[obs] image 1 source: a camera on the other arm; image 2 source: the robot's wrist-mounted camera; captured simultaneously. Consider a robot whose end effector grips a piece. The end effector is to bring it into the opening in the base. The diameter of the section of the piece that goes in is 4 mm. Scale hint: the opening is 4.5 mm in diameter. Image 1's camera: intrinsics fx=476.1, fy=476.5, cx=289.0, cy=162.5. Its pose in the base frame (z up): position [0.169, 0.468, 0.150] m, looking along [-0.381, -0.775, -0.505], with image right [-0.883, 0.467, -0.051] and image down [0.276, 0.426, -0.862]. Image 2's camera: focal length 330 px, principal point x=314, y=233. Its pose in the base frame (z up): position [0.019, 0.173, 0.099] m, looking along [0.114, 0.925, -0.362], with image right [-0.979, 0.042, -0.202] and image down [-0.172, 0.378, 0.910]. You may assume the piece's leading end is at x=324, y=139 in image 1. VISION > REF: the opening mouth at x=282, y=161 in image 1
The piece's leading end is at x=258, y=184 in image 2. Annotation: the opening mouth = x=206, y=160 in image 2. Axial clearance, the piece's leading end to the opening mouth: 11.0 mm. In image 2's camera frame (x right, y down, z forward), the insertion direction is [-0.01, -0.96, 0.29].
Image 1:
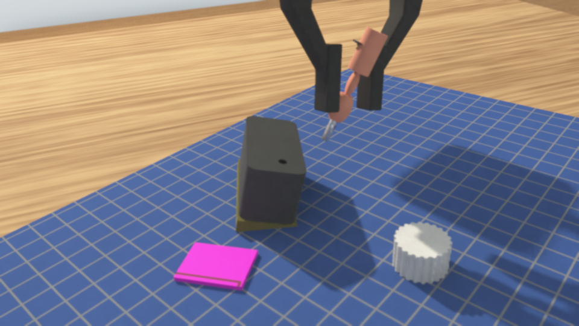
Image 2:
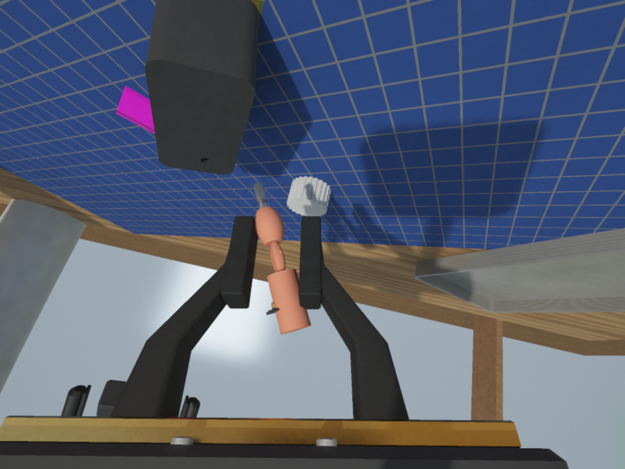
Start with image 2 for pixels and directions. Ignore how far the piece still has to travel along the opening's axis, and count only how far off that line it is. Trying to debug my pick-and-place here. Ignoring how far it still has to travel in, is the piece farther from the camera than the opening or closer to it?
Closer
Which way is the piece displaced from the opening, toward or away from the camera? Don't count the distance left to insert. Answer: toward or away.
toward
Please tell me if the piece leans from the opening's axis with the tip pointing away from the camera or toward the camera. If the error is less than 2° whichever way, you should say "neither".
away
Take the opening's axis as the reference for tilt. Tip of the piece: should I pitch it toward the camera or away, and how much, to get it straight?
Toward, 5°
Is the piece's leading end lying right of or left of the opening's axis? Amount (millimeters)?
right, 20.8 mm
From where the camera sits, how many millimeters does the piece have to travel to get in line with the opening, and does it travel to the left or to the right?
20.8 mm, to the left
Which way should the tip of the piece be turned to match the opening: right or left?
Right
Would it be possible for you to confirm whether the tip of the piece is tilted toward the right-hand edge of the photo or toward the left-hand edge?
It is tilted toward the left-hand edge.
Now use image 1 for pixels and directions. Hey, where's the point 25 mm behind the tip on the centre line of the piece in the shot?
x=346, y=94
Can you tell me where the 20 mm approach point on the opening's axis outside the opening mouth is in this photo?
x=290, y=125
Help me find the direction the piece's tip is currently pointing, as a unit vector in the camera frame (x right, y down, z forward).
[-0.40, 0.86, 0.33]
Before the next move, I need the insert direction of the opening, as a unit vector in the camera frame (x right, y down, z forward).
[-0.18, 0.86, 0.48]
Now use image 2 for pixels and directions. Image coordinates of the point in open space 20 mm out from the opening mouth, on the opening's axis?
x=202, y=206
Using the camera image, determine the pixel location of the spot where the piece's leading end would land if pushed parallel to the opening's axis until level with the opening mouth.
x=259, y=160
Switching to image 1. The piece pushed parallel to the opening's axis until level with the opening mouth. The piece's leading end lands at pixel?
x=320, y=158
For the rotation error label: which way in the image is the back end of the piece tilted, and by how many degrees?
Right, 12°
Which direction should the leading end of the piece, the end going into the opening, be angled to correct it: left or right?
right
